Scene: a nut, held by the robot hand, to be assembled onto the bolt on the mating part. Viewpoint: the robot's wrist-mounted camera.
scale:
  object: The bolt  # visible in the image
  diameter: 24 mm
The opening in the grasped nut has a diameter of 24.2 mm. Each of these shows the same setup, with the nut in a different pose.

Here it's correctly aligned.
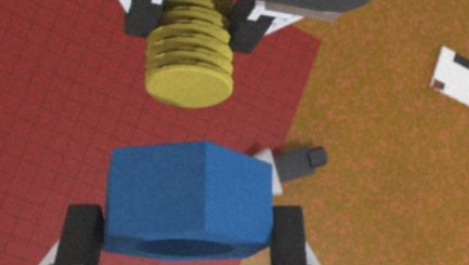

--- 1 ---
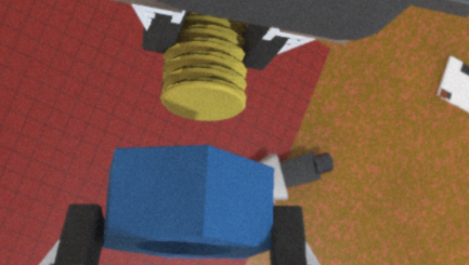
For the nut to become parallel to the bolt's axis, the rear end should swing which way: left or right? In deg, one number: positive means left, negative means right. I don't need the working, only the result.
-1

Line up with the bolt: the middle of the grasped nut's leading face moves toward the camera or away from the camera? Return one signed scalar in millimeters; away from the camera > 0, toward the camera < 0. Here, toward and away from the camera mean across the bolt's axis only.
6.1
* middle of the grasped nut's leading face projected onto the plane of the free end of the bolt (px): (192, 94)

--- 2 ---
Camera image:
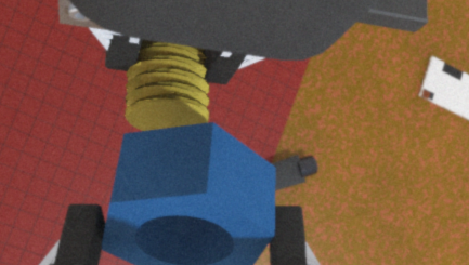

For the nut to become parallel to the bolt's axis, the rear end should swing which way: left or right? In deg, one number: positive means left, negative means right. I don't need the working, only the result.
-4

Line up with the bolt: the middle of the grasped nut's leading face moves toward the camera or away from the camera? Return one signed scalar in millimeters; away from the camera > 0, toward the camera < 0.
6.4
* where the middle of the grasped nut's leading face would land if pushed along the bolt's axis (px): (193, 113)

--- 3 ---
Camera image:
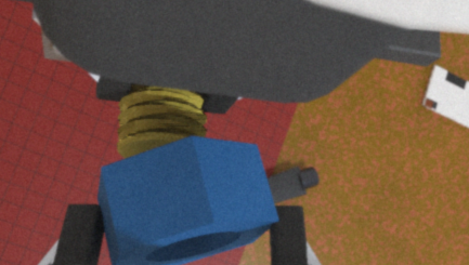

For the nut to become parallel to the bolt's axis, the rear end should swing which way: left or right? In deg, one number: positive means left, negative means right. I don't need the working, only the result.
15

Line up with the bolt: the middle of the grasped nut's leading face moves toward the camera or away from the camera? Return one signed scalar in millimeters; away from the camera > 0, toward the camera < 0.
3.8
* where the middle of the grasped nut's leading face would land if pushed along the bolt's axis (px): (175, 150)

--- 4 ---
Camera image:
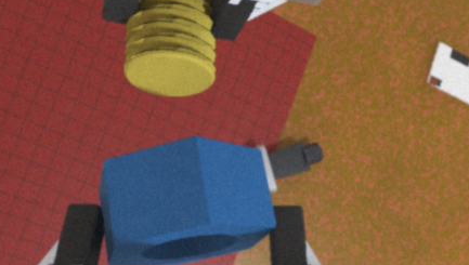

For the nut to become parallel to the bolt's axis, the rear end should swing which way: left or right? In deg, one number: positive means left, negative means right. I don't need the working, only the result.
10

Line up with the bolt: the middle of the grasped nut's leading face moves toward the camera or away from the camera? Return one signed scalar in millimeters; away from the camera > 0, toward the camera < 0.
-4.7
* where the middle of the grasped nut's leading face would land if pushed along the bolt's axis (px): (180, 87)

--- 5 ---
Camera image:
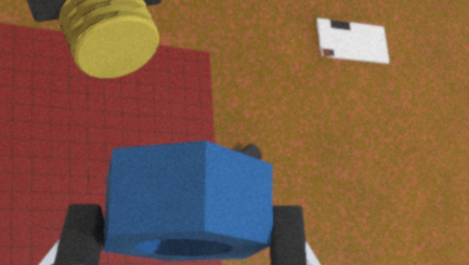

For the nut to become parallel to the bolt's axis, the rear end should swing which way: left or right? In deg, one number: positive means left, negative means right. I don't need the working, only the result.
-24

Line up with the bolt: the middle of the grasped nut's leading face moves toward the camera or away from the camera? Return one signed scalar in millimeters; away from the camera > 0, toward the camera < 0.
-6.6
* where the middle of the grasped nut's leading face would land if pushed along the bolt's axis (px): (137, 59)

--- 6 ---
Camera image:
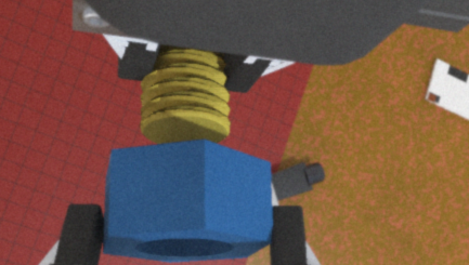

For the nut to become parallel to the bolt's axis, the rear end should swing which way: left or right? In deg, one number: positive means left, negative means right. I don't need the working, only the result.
0

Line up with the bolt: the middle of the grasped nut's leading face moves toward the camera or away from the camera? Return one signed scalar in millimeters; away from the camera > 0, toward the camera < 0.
0.0
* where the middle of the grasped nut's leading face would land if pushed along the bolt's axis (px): (185, 133)

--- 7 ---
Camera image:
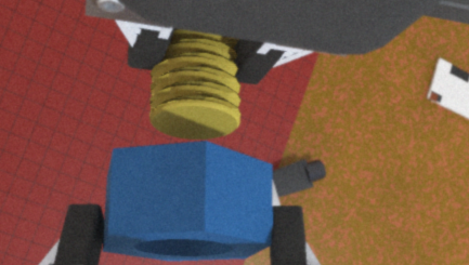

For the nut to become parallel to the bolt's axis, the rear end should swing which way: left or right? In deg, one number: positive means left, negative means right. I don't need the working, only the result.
-1

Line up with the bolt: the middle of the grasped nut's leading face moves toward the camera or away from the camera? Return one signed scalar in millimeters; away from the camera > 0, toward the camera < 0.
-2.4
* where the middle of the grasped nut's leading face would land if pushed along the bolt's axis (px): (187, 127)
